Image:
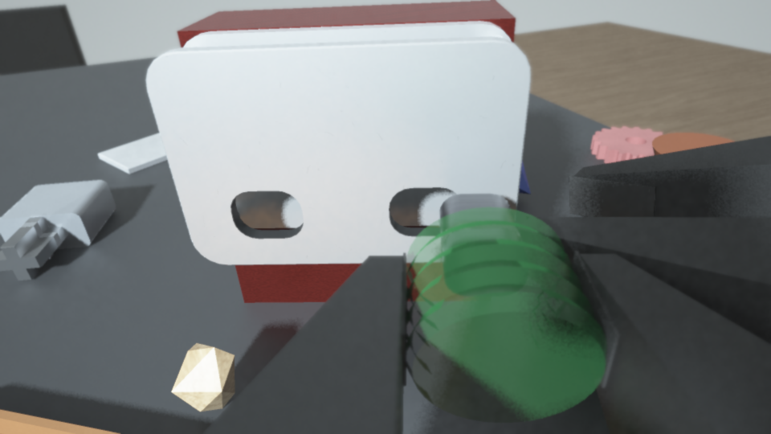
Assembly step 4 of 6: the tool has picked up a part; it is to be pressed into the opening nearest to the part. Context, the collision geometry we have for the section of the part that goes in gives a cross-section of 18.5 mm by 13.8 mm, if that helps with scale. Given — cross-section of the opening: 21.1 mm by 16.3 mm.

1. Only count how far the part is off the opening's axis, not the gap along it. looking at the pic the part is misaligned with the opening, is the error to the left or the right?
to the right
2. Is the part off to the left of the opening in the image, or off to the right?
It's off to the right.
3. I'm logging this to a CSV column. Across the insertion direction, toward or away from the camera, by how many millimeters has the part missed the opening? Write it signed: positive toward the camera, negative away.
2.7
